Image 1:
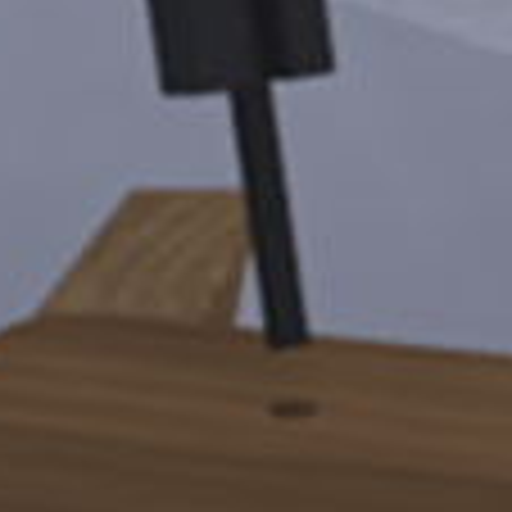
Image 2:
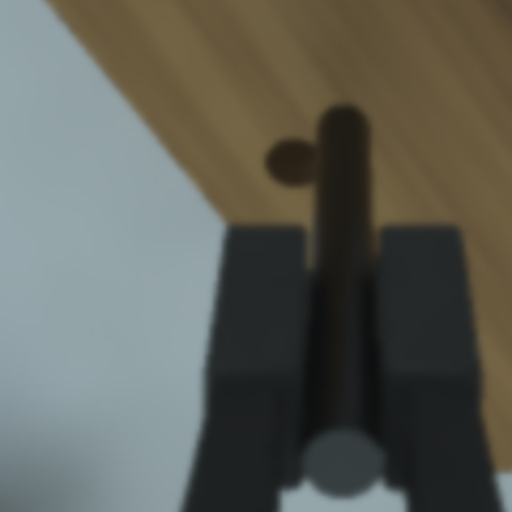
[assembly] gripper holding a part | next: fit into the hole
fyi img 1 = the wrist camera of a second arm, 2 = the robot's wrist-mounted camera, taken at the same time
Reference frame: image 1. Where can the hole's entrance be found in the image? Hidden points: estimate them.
(293, 410)

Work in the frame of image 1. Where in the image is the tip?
(288, 346)

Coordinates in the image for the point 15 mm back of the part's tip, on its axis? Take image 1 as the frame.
(268, 209)

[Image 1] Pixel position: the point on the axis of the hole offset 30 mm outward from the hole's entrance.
(280, 138)

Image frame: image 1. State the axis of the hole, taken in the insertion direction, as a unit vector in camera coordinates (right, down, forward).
[-0.01, 0.93, 0.36]

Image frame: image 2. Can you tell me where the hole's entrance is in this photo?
(294, 163)

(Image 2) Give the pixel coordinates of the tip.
(343, 129)

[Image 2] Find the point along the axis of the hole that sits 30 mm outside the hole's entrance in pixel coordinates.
(276, 389)

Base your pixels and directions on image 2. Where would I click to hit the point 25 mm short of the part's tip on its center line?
(343, 255)

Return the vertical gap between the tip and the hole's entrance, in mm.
4

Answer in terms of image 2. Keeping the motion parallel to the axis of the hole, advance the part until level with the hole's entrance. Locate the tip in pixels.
(344, 102)

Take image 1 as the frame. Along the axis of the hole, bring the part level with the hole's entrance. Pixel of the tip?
(290, 383)

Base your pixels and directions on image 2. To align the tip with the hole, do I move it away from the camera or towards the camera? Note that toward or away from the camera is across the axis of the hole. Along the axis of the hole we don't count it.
away

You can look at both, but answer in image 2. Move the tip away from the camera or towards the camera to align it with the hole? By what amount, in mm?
7 mm away

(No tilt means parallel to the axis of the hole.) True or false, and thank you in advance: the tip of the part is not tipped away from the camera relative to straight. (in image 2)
False

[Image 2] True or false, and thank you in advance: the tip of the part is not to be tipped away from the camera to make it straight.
True

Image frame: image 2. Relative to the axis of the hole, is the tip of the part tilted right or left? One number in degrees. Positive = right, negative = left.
-1

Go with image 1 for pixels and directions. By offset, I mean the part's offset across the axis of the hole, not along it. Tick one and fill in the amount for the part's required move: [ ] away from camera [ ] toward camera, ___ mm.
Toward camera, 8 mm

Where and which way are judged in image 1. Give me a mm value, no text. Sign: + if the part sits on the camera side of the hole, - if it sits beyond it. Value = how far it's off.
-8
